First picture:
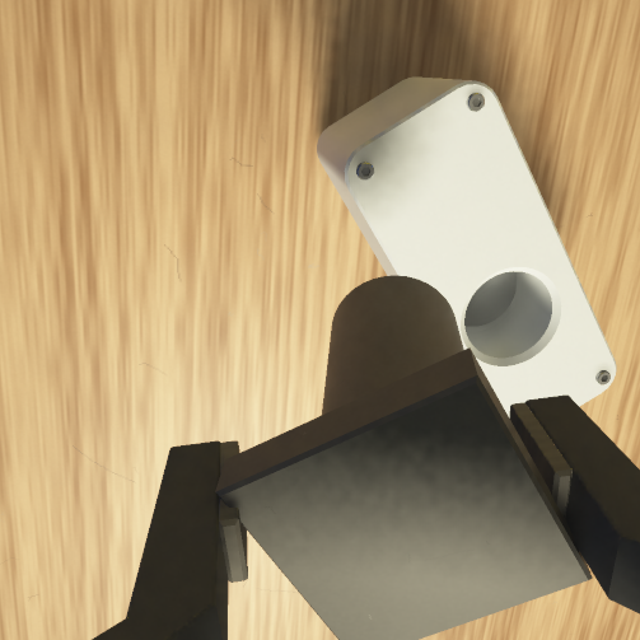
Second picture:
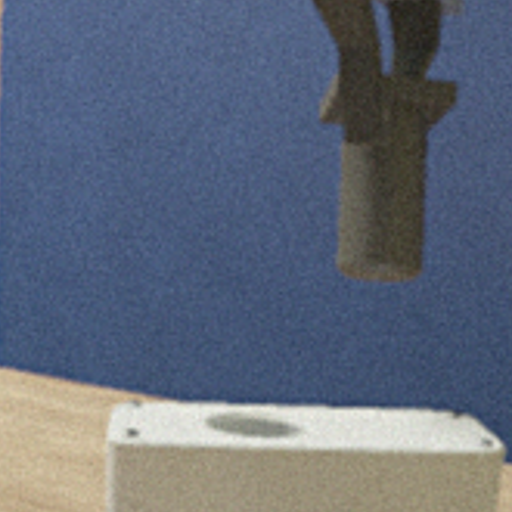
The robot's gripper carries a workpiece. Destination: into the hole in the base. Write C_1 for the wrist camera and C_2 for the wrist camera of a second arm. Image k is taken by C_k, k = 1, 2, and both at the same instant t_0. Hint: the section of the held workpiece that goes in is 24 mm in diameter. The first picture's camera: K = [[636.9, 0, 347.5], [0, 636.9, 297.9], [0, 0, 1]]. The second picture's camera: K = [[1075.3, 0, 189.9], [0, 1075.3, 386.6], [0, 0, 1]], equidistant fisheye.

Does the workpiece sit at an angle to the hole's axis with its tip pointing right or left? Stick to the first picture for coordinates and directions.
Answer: right
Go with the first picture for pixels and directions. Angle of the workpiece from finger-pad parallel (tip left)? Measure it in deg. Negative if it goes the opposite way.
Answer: -10.7
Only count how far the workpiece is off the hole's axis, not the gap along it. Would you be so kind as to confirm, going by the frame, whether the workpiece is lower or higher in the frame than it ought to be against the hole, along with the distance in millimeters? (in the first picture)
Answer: Higher, 15.0 mm
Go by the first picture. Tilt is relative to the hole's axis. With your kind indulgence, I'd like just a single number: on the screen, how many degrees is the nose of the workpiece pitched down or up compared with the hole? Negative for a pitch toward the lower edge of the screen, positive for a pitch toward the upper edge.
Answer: +5.1°
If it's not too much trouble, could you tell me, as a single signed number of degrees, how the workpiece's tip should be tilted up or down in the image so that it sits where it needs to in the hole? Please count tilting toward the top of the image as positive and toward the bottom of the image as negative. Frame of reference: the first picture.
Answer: -5.1°
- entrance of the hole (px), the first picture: (511, 318)
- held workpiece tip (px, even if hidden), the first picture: (393, 328)
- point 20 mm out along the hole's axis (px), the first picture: (547, 349)
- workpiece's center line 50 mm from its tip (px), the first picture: (407, 518)
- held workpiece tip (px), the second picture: (379, 276)
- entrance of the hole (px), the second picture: (259, 424)
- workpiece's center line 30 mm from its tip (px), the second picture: (383, 170)
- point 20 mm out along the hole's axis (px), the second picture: (263, 346)
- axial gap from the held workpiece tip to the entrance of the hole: 35.6 mm
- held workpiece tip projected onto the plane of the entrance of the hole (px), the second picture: (371, 402)
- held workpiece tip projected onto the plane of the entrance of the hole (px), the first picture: (357, 272)
